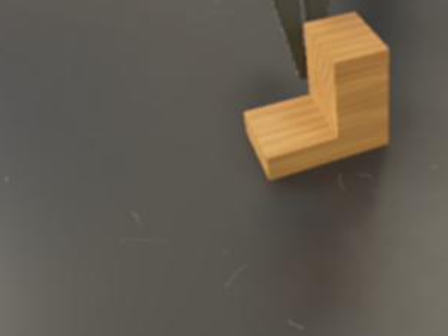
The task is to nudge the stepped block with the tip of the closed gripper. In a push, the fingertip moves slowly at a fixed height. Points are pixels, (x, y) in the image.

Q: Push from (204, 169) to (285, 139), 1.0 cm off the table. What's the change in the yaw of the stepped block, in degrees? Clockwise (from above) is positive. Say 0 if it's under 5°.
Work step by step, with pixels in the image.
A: In the image, it goes mostly right.
The center of mass is at (333, 97). Projected to the push's height, it's at (334, 121).
The push's line passes through the center of mass.
Pushing right, through the center of mass, slides it with almost no turn.
Answer: 0
